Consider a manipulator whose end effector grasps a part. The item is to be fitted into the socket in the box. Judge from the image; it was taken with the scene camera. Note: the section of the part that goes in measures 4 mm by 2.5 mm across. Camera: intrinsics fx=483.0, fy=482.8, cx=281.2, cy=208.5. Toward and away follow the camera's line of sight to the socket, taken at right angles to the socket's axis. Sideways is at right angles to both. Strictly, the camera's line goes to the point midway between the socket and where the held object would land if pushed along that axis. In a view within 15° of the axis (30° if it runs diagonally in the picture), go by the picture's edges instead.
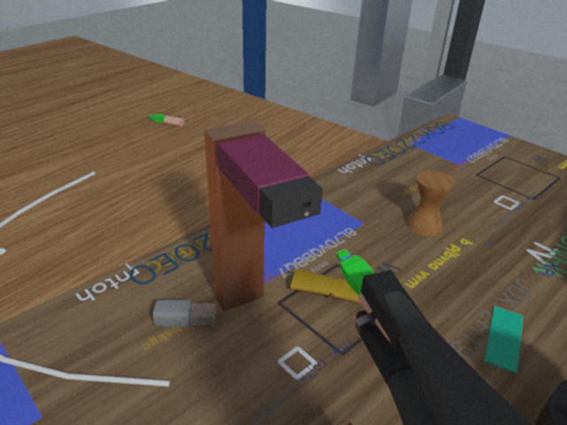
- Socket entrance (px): (306, 205)
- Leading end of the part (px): (341, 253)
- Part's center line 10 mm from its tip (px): (354, 270)
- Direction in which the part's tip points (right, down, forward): [-0.41, -0.56, 0.72]
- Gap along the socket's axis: 34.3 mm
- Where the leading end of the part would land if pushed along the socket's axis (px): (295, 207)
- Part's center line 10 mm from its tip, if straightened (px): (356, 268)

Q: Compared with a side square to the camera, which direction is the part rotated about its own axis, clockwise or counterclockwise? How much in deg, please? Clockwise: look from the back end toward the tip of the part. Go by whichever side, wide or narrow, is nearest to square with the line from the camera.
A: Can't tell exactly from this view: probably between 52 deg clockwise and 15 deg clockwise. A closer look or another angle would help.

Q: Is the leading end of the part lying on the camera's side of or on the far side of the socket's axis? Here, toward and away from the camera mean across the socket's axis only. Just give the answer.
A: Camera's side

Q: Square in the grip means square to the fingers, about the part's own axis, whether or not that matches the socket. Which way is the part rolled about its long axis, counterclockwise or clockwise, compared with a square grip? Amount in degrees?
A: Hard to tell from this view: somewhere between 7 deg clockwise and 31 deg counterclockwise. A closer look or another angle would help.

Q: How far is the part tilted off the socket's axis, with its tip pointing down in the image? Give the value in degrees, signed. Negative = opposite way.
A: -5

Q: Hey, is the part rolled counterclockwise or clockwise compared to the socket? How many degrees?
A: Hard to tell from this view: somewhere between 9 deg clockwise and 28 deg counterclockwise. A closer look or another angle would help.
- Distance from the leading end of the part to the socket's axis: 5.6 mm
